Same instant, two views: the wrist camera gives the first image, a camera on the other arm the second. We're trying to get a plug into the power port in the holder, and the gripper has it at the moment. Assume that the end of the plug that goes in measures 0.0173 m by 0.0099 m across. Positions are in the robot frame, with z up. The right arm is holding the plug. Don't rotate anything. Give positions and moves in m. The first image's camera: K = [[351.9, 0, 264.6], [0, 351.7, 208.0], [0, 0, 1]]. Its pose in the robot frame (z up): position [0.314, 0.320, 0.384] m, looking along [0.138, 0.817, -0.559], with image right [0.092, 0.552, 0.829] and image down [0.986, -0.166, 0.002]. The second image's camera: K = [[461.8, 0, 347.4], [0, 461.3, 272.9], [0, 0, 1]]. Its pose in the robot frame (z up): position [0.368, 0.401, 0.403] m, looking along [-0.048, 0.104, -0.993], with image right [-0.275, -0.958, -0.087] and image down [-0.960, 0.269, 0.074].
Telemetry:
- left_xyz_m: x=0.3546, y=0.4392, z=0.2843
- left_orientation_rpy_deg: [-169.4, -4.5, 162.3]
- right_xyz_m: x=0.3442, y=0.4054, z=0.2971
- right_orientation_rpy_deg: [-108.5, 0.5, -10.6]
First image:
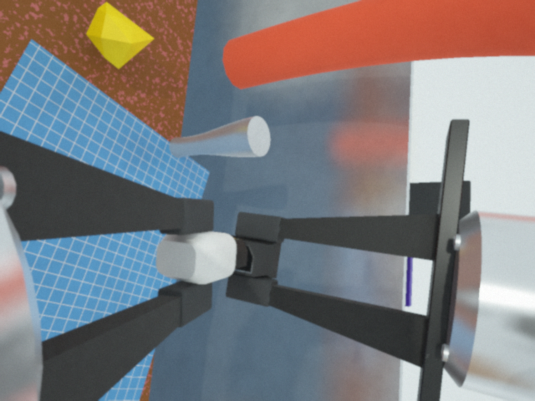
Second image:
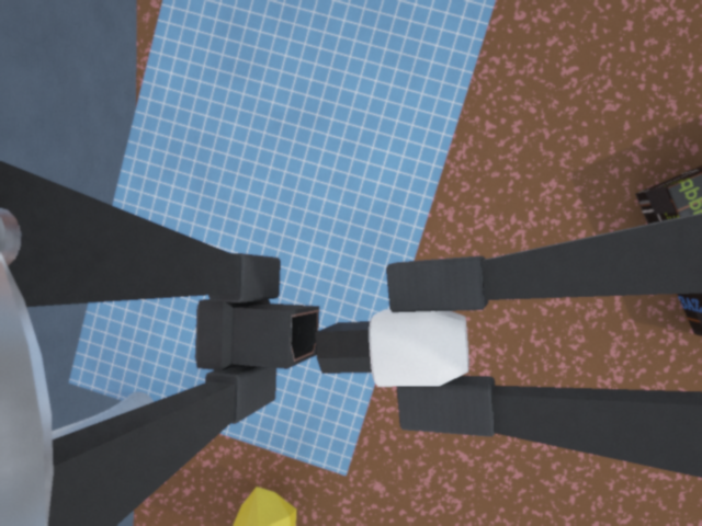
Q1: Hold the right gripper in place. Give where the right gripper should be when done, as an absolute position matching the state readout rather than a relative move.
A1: x=0.3442, y=0.4054, z=0.2971
